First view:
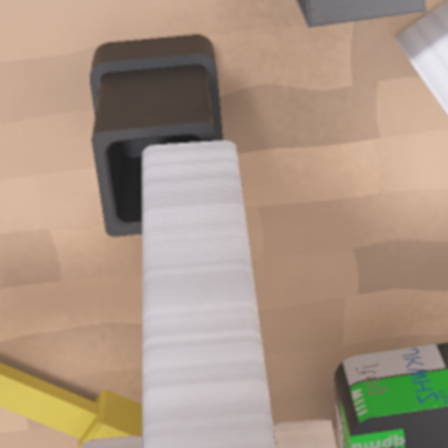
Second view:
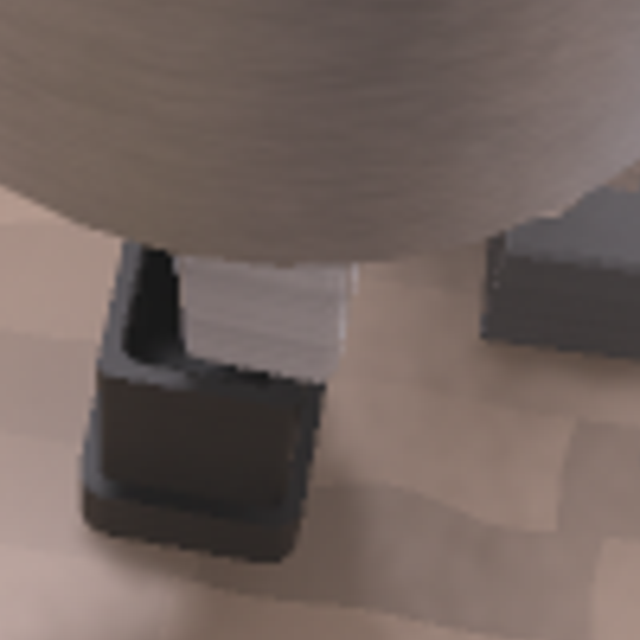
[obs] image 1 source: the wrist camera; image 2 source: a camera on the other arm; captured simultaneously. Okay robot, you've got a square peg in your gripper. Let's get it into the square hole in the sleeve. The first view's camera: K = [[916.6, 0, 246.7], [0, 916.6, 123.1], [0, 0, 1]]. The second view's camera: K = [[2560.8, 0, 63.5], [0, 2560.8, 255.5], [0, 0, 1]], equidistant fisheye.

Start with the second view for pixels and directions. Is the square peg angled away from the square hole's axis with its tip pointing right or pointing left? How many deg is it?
right, 1 degree

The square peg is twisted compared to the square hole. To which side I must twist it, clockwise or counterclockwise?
Counterclockwise

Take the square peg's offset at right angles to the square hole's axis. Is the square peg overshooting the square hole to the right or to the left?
right

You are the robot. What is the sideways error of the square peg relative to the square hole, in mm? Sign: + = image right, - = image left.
+5.4 mm

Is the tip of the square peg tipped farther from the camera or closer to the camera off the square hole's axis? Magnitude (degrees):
farther, 12 degrees

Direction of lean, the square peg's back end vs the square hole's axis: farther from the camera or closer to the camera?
closer
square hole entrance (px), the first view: (158, 181)
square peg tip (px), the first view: (191, 179)
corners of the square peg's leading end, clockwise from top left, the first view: (141, 146), (236, 140), (238, 209), (149, 216)
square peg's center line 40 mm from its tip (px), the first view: (205, 384)
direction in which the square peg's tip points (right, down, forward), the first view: [-0.09, -0.60, 0.80]
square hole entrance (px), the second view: (215, 299)
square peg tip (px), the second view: (273, 296)
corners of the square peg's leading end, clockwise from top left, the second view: (213, 207), (365, 238), (333, 386), (180, 354)
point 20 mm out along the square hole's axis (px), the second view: (223, 197)
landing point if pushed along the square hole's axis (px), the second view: (272, 304)
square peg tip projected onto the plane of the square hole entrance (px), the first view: (191, 174)
